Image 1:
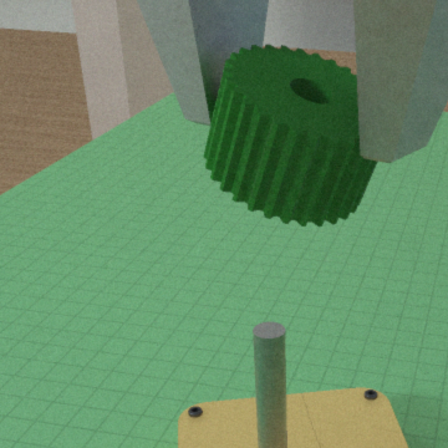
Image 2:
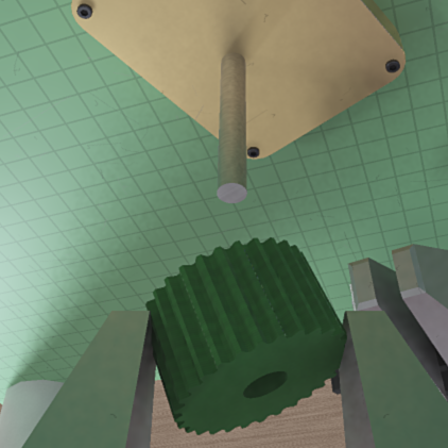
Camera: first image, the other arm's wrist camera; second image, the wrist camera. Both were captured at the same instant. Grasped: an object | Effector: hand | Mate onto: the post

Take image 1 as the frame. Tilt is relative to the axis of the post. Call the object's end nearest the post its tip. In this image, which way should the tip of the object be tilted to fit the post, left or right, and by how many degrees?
Right, 16 degrees
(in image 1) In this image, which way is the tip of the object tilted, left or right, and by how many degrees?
Left, 16 degrees
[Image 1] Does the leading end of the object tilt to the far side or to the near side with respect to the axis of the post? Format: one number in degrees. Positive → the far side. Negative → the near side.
15
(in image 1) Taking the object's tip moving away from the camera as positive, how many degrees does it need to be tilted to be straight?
-15°
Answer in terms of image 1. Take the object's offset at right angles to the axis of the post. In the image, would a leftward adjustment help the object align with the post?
Yes
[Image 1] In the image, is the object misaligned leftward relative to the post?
No
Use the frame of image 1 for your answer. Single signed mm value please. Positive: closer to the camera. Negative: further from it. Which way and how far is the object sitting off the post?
-7.4
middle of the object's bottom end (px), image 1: (284, 173)
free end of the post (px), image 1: (269, 330)
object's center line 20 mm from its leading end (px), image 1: (311, 92)
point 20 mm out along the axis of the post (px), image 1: (266, 252)
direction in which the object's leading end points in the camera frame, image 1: [-0.32, 0.67, 0.66]
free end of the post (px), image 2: (232, 193)
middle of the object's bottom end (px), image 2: (226, 294)
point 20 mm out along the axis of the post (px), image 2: (231, 257)
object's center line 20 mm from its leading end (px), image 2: (264, 382)
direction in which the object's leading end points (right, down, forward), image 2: [-0.37, -0.69, 0.63]
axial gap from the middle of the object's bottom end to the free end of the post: 35.5 mm
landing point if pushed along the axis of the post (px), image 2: (228, 169)
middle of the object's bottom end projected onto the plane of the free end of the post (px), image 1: (286, 313)
